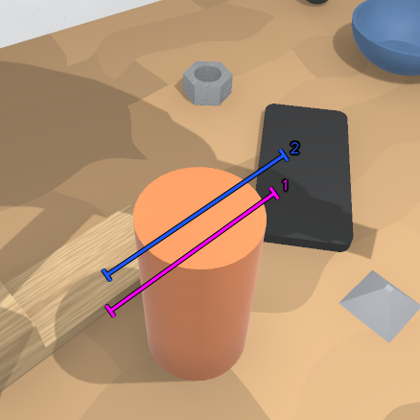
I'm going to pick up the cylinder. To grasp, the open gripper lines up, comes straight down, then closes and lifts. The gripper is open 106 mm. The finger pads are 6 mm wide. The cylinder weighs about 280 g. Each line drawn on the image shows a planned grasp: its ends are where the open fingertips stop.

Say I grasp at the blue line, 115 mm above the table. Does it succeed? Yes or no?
No
